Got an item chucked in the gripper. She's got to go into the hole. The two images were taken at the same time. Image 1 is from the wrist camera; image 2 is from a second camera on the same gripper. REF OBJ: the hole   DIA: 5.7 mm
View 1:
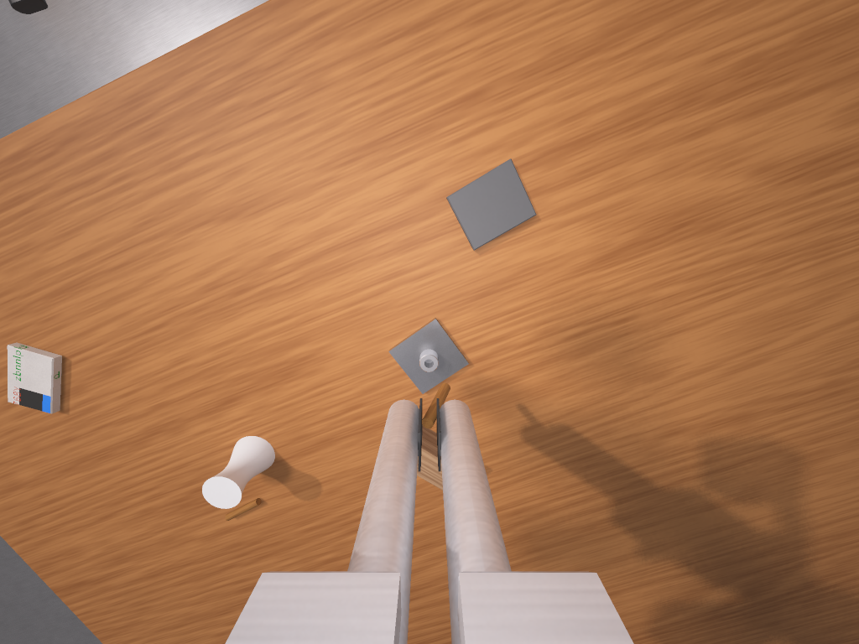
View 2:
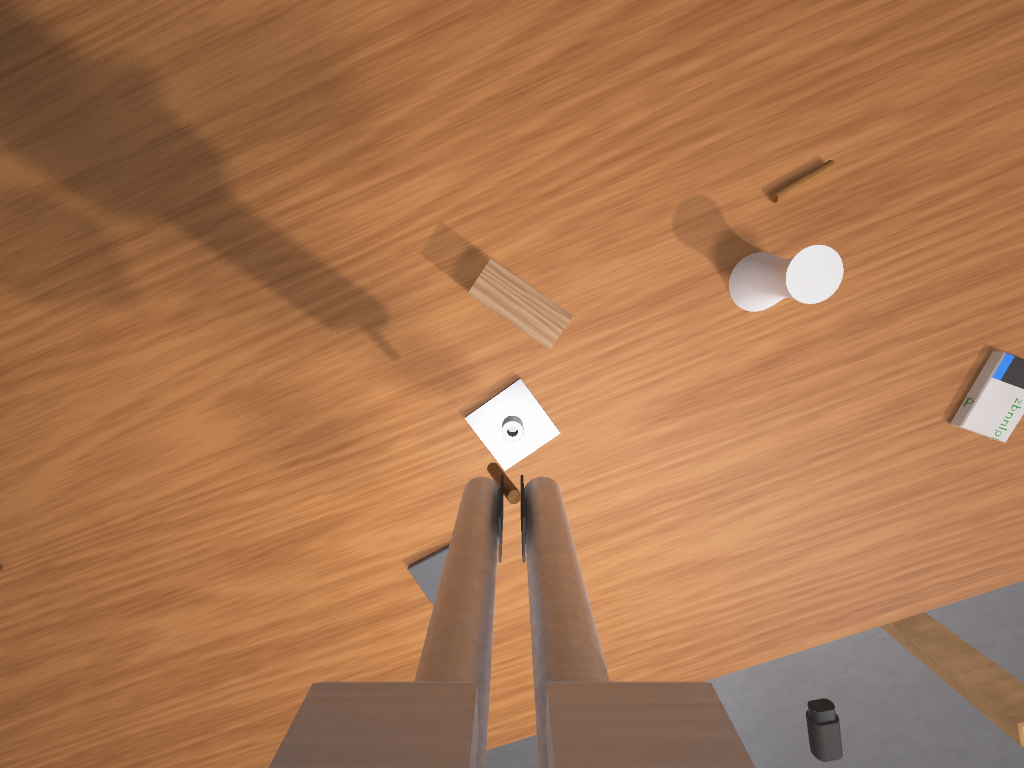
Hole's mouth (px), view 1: [428, 363]
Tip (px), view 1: [445, 387]
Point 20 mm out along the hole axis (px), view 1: [428, 377]
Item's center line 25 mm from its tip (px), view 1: [430, 417]
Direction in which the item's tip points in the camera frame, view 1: [0.30, -0.30, 0.91]
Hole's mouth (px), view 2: [512, 431]
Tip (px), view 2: [492, 468]
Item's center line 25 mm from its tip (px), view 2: [510, 492]
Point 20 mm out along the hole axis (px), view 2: [512, 445]
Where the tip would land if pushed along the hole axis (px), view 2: [496, 437]
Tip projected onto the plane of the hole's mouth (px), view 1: [442, 358]
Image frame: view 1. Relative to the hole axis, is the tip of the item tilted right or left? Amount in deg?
Right, 17 degrees
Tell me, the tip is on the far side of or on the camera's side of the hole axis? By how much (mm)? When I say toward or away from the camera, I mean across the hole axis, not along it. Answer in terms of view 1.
Camera's side, 2.7 mm
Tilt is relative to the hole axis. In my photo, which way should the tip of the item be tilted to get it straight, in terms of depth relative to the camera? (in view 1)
Away from the camera
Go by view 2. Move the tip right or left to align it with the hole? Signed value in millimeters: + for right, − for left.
7.9
